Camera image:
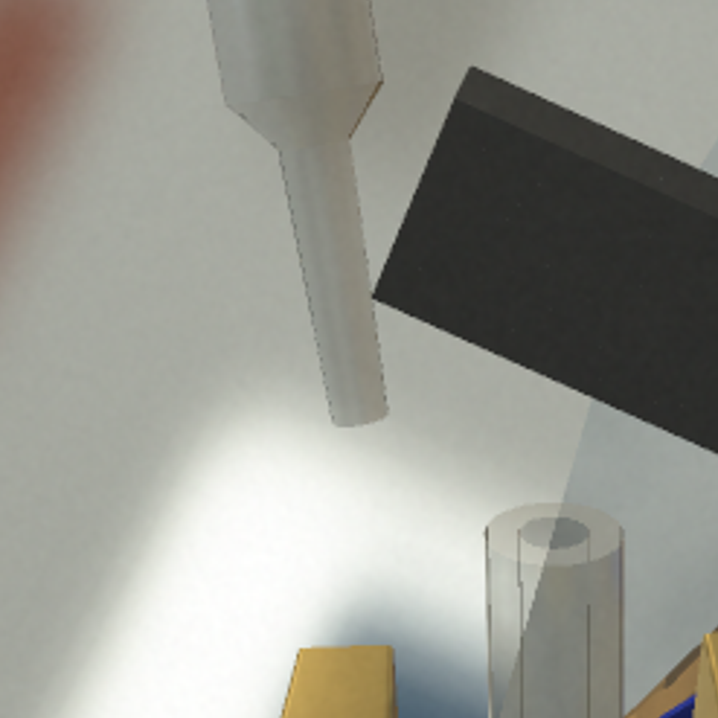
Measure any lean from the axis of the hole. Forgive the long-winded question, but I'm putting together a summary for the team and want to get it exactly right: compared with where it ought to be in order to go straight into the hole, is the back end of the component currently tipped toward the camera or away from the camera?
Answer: Away
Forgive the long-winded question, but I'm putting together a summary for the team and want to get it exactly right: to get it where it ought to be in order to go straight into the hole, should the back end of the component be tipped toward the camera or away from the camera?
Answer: Toward
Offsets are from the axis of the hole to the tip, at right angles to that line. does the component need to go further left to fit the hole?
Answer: no
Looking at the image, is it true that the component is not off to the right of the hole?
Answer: Yes
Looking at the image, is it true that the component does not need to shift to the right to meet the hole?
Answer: No
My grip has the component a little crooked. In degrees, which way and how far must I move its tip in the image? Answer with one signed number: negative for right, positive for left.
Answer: 7°
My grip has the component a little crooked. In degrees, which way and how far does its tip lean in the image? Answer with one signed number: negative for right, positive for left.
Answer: -7°
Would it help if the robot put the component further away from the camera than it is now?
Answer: Yes
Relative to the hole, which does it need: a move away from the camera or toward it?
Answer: away
